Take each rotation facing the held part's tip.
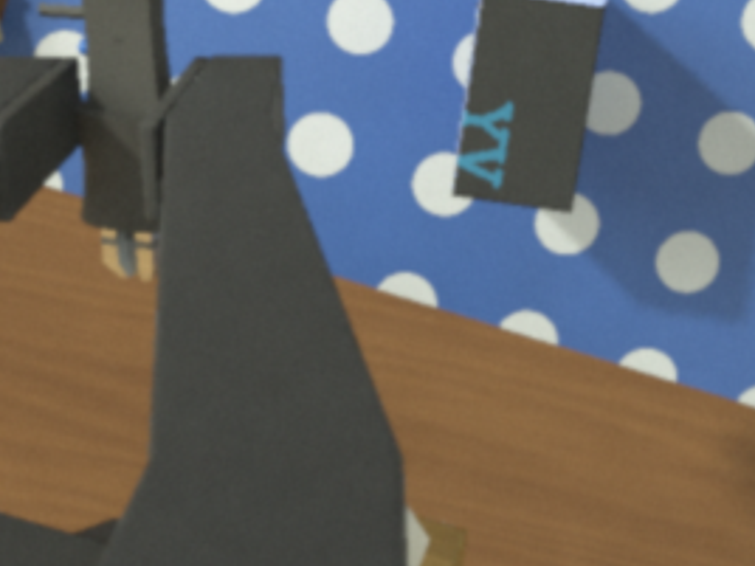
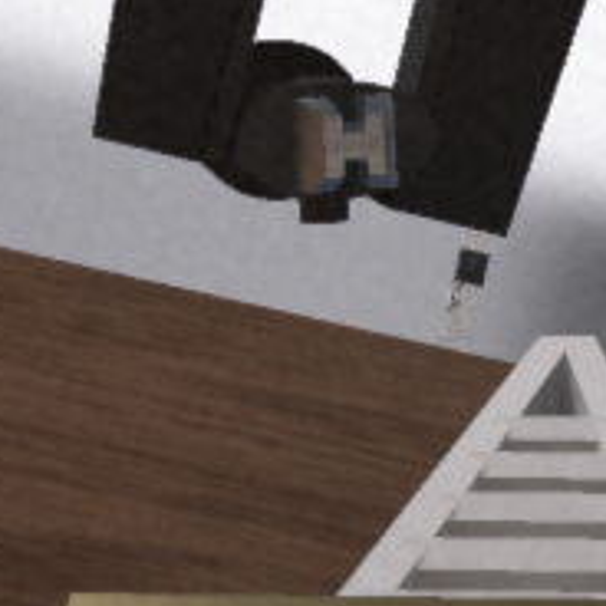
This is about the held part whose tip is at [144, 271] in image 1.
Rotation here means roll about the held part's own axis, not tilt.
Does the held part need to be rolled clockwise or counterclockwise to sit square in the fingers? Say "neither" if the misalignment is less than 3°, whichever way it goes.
clockwise
